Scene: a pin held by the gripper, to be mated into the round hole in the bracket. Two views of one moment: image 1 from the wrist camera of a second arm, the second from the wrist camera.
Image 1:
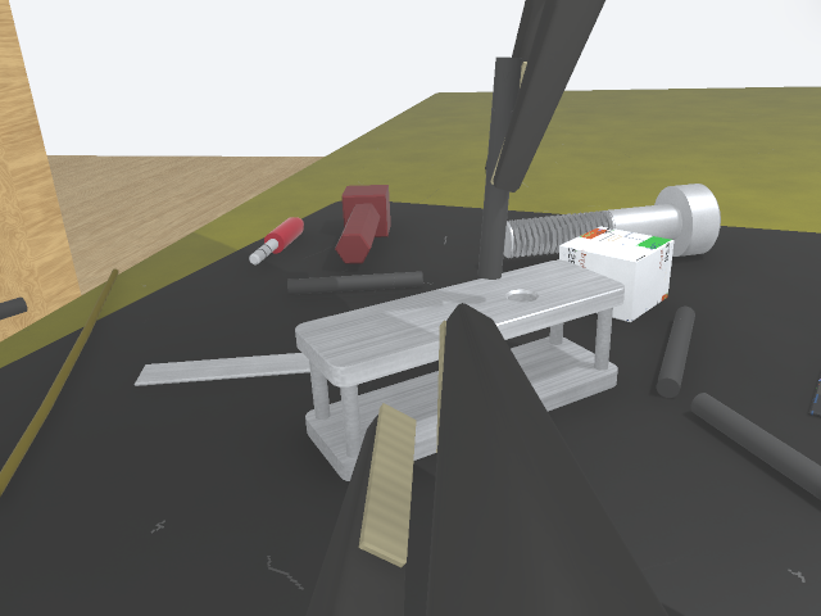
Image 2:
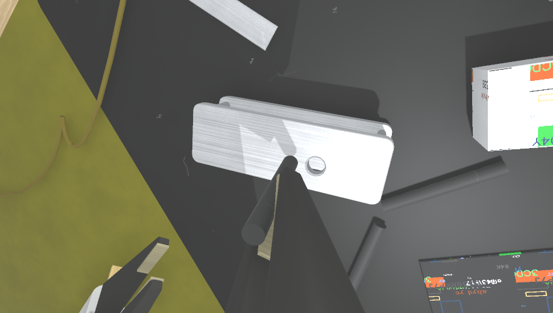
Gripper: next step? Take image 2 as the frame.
Swing the pin's rear end 5.3 degrees left, pivoting on its tip. Move the pin 11.3 mm right and 3.8 mm down in the image. Then slide it straight in.
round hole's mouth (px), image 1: (522, 295)
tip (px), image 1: (489, 275)
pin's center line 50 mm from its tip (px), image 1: (503, 119)
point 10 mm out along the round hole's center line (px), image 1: (522, 267)
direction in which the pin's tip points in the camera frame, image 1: [-0.04, 0.93, 0.36]
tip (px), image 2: (290, 162)
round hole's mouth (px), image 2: (315, 166)
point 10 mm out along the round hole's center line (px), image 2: (311, 172)
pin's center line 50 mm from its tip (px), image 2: (266, 208)
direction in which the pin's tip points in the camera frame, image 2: [0.23, -0.32, 0.92]
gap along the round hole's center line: 9.0 mm
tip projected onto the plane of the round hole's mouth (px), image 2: (294, 157)
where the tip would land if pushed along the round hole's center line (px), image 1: (489, 301)
